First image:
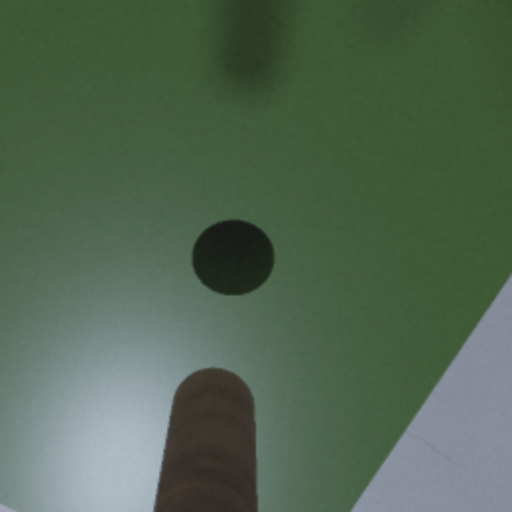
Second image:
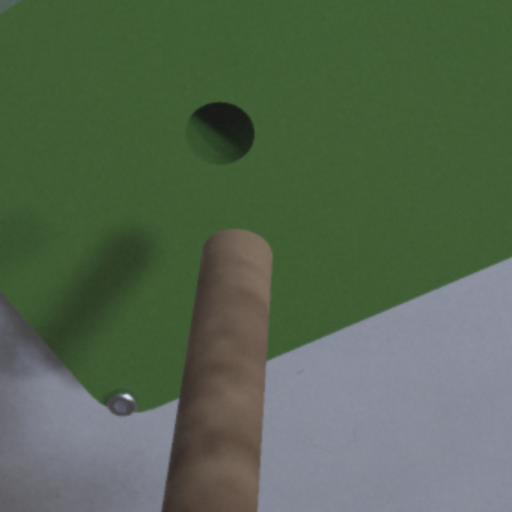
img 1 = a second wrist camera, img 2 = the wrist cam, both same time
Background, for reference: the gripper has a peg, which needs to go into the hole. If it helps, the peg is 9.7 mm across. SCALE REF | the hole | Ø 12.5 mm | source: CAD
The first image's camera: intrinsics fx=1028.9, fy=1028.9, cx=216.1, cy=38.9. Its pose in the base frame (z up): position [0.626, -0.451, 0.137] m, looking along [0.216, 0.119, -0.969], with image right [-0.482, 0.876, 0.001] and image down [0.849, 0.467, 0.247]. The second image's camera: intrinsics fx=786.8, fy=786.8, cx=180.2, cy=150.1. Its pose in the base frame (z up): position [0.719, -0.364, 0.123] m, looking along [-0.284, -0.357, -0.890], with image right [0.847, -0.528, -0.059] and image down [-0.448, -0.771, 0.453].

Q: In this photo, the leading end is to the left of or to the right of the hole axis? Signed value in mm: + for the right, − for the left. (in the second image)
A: 3
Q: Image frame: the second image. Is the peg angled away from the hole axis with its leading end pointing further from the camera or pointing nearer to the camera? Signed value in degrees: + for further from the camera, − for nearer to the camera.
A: -11
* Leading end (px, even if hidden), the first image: (213, 403)
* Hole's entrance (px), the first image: (233, 258)
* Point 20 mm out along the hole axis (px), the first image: (235, 326)
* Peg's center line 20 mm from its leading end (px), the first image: (207, 485)
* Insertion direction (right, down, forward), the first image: [0.00, -0.25, 0.97]
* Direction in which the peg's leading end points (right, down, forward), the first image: [0.03, -0.04, 1.00]
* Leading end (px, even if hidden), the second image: (237, 247)
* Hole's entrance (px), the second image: (219, 134)
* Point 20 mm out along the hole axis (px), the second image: (217, 189)
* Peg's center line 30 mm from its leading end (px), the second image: (217, 441)
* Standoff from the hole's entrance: 35 mm
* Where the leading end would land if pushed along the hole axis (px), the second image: (236, 136)
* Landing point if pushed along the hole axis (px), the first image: (214, 265)
